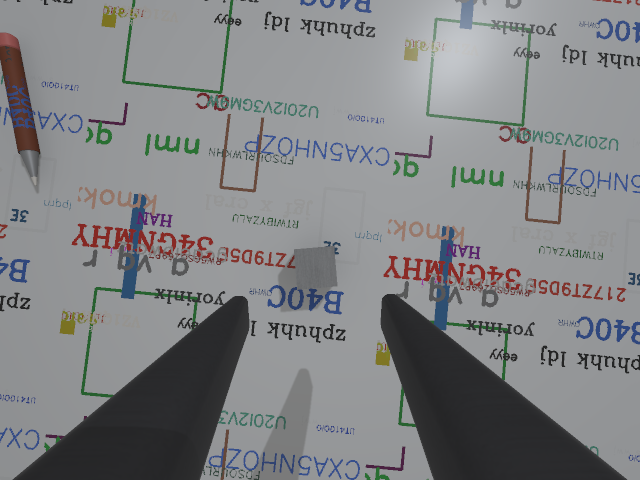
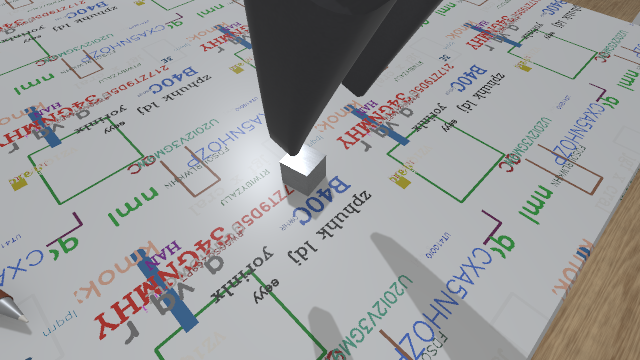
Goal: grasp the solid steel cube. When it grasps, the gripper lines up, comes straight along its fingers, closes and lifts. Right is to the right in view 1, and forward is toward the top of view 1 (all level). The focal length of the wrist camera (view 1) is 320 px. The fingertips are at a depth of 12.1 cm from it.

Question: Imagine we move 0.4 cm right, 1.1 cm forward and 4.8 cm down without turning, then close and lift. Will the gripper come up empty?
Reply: No.

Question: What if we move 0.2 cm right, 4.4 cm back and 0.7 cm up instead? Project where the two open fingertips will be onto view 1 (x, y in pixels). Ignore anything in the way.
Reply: (250, 443) and (392, 440)

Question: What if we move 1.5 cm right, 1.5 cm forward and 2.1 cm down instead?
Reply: (291, 269) and (403, 268)

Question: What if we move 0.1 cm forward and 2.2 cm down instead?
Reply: (258, 301) and (370, 300)

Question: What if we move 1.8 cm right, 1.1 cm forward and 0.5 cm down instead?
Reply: (297, 282) and (423, 281)

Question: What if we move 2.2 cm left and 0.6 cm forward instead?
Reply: (190, 297) and (323, 296)

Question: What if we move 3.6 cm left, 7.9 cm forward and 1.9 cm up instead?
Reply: (127, 79) and (280, 79)

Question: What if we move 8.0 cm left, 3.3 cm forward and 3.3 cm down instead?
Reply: (96, 231) and (201, 230)

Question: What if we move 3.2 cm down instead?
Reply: (262, 300) and (367, 299)
